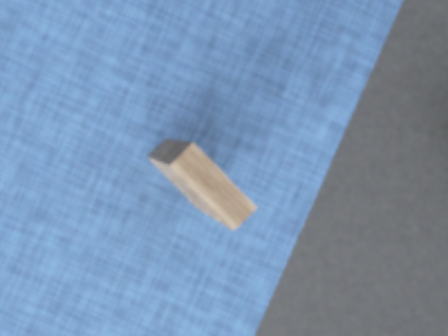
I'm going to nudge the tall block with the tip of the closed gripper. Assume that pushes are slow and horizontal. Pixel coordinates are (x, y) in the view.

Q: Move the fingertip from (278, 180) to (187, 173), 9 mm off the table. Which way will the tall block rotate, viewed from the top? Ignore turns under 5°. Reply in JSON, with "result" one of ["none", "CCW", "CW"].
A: {"result": "CW"}
